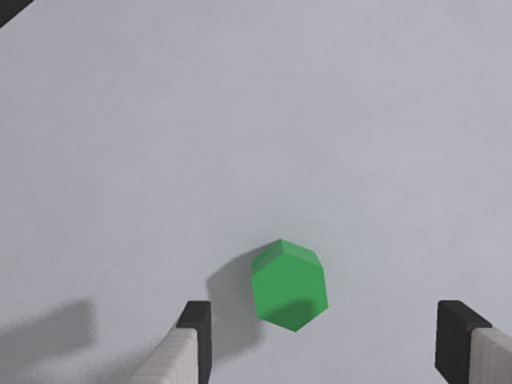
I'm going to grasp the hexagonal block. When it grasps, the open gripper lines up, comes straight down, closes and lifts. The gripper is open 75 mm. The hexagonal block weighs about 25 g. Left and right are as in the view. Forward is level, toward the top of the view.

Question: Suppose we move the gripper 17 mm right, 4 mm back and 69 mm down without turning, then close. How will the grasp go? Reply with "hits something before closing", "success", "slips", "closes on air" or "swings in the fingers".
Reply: hits something before closing

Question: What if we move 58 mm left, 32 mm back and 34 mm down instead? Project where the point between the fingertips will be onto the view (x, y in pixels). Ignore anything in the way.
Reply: (174, 366)

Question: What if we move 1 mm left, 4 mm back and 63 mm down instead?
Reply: (299, 281)

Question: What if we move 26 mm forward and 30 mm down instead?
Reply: (312, 239)
